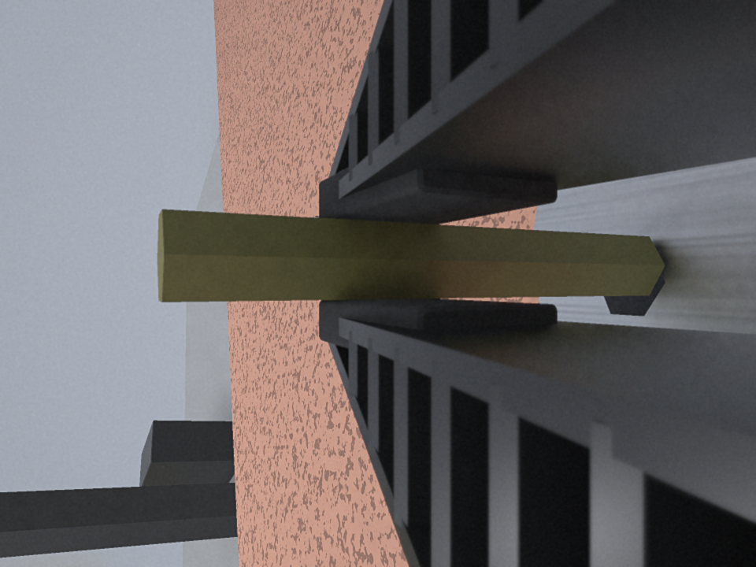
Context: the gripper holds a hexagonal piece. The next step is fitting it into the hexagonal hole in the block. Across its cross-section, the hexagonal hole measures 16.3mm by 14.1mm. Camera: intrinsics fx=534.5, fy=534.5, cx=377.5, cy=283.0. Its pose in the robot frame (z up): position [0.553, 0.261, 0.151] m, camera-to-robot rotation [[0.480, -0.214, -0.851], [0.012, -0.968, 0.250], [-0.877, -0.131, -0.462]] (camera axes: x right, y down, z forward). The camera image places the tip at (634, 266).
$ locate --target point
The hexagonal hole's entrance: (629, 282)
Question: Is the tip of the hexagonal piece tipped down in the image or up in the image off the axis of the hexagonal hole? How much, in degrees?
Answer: Up, 8°
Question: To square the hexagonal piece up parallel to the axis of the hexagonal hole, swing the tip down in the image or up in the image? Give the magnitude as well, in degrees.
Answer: Down, 8°
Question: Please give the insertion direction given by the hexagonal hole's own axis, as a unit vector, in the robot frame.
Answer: [0.00, 0.00, -1.00]
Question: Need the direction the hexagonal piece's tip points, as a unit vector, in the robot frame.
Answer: [0.06, 0.12, -0.99]
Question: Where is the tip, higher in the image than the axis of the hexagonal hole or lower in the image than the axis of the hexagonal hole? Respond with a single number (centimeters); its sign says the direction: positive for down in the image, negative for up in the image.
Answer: -0.35
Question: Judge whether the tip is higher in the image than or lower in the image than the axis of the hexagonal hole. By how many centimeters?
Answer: Higher, 0.35 cm
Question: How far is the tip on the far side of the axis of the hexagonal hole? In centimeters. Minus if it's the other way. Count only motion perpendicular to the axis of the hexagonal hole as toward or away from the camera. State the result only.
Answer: -0.10
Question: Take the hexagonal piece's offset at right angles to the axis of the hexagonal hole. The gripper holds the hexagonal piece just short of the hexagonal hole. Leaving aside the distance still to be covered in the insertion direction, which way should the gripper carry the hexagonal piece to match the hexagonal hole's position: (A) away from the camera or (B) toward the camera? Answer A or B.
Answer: A
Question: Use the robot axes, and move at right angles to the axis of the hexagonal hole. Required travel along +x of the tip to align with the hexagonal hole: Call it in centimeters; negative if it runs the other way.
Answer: -0.23
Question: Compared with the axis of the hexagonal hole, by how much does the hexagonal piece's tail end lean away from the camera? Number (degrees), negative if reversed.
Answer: 1
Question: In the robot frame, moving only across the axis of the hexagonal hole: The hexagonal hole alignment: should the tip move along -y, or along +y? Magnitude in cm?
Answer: -y, 0.29 cm
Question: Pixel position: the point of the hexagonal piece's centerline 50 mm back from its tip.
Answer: (431, 262)
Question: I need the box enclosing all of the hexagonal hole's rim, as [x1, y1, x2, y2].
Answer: [599, 249, 663, 316]
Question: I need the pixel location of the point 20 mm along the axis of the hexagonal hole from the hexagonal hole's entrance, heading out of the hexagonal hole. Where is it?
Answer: (562, 269)
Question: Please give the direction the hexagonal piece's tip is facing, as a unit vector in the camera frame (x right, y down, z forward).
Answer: [0.90, 0.00, 0.43]
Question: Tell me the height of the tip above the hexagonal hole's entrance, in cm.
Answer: 0.11 cm
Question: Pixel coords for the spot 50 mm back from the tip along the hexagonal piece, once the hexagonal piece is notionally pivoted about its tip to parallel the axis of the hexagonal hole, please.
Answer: (439, 223)
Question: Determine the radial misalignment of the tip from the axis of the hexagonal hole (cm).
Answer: 0.37 cm
